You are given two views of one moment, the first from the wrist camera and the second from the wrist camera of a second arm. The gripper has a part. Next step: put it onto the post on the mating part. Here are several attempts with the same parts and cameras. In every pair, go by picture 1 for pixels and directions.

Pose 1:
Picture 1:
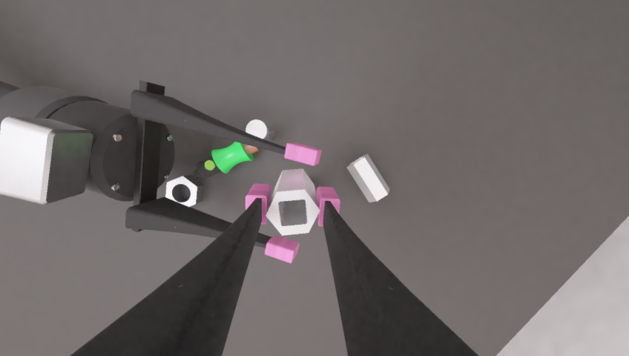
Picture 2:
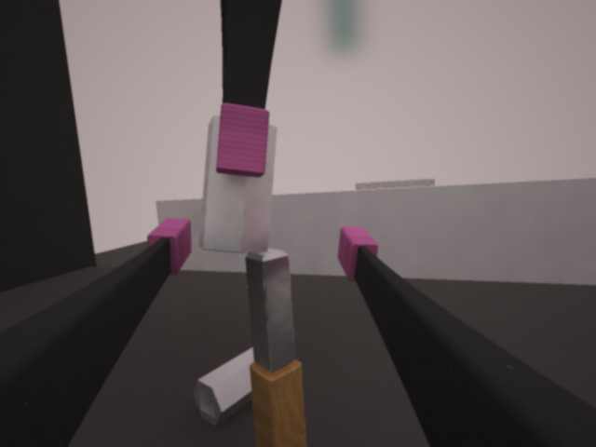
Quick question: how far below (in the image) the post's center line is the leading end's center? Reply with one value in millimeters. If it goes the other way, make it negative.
-13.0
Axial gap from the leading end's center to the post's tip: 3.1 mm

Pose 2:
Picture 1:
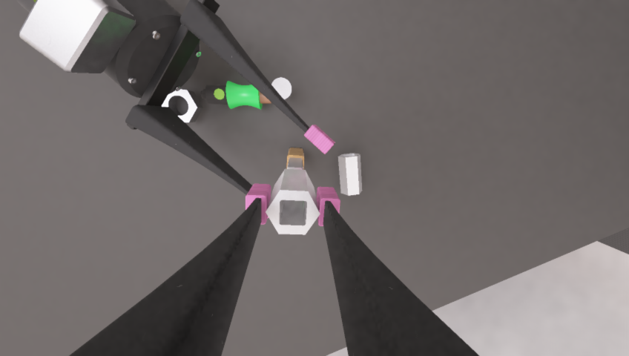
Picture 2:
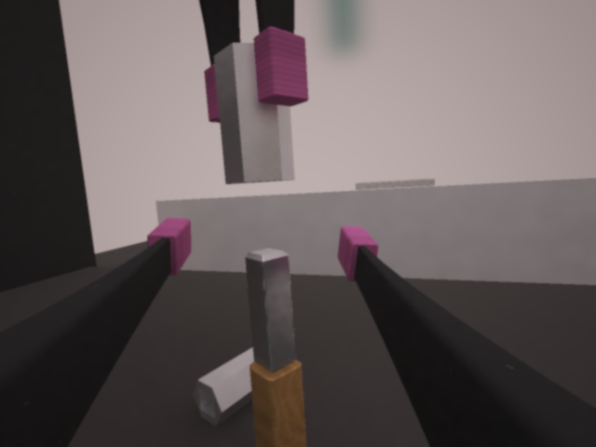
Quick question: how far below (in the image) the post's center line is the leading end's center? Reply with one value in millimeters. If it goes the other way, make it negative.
0.0
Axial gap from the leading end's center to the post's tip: 26.9 mm

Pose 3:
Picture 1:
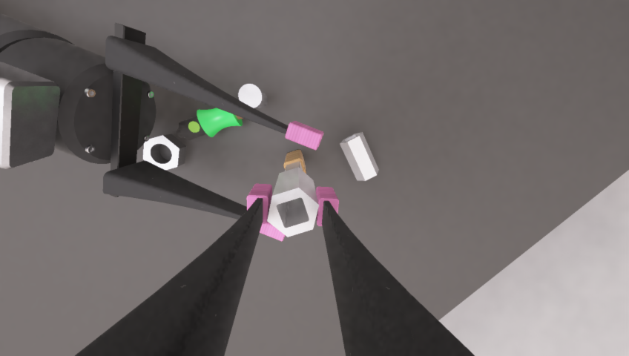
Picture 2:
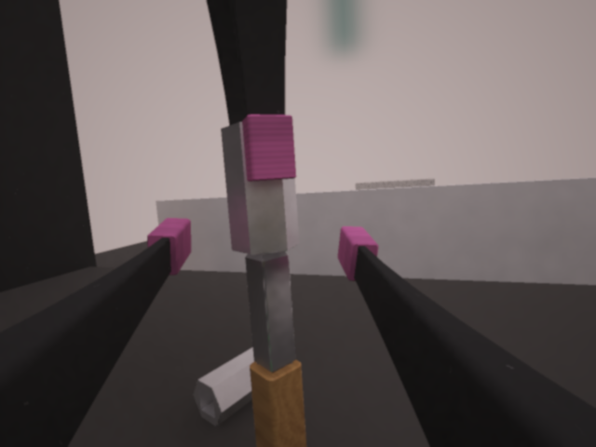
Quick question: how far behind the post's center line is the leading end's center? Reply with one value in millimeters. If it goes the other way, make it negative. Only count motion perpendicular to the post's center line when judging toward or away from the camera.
0.1
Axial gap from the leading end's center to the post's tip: 1.7 mm

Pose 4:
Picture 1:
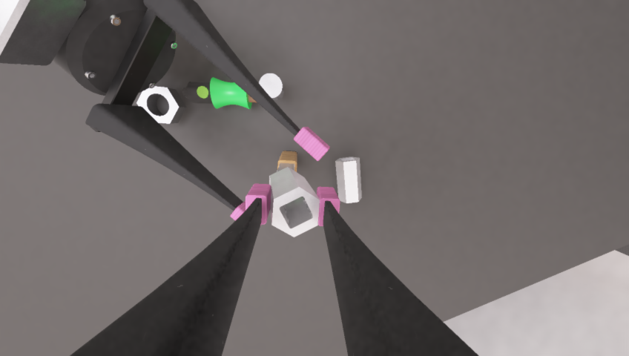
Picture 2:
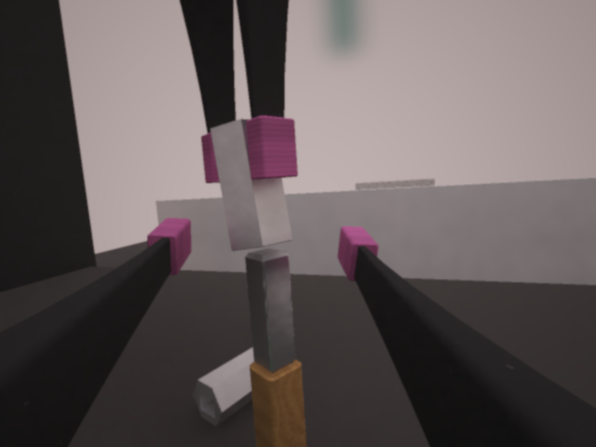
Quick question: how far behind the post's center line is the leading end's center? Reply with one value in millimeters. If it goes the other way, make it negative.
-0.8
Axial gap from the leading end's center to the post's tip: 2.6 mm
